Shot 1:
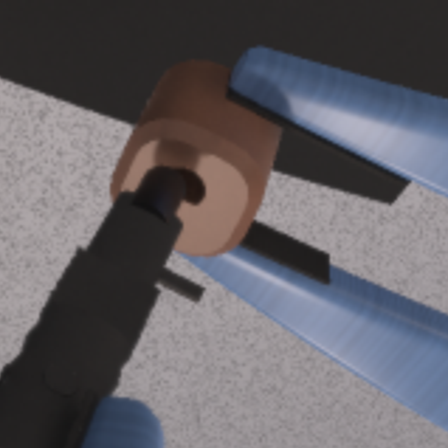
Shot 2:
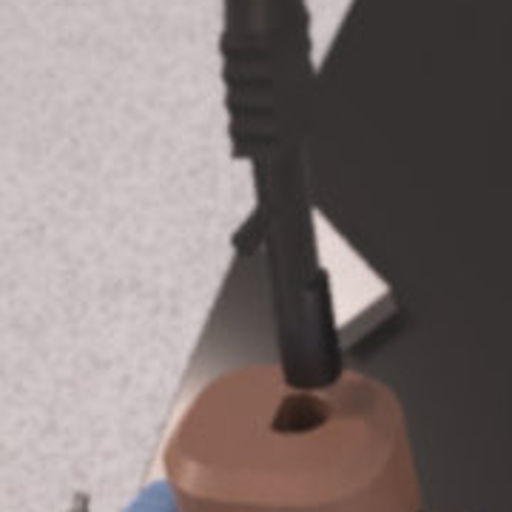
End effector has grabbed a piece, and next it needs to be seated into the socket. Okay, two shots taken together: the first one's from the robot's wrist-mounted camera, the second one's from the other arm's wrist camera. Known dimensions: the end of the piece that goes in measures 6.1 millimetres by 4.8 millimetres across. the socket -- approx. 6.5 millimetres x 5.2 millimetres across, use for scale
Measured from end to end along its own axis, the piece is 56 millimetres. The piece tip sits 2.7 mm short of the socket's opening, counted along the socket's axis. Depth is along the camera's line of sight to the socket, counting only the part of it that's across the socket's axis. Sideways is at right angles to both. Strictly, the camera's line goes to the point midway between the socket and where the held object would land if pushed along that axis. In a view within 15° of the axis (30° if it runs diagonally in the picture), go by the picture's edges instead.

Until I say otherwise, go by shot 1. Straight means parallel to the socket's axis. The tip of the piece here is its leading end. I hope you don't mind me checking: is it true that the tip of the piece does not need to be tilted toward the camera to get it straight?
No

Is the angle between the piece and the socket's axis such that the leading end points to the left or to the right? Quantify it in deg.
2.7° right

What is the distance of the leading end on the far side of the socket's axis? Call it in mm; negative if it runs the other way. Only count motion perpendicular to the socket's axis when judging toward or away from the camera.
-1.4

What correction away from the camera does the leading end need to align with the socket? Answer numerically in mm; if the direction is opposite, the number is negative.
1.4
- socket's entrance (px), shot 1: [182, 187]
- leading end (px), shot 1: [165, 184]
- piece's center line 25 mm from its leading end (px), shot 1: [108, 291]
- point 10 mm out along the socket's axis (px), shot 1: [165, 229]
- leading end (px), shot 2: [311, 374]
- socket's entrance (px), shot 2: [297, 412]
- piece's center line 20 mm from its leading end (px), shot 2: [280, 169]
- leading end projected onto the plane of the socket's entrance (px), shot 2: [316, 398]
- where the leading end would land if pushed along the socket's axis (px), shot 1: [170, 173]
